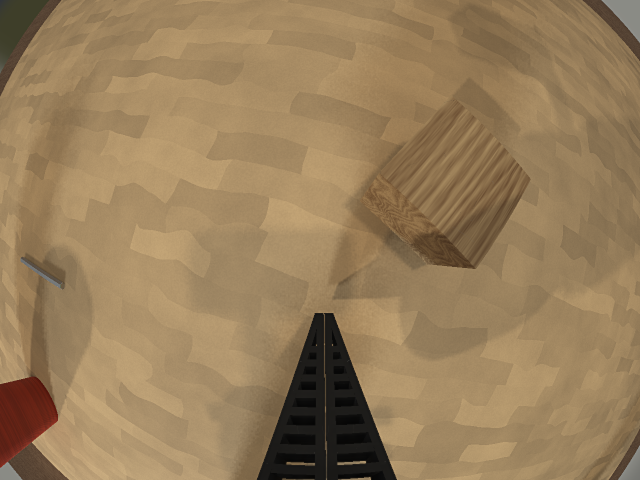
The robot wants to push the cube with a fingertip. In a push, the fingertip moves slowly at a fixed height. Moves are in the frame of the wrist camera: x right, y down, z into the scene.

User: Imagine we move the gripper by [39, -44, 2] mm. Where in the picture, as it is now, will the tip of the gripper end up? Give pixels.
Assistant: [418, 207]

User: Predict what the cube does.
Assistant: It slides along with almost no turn.
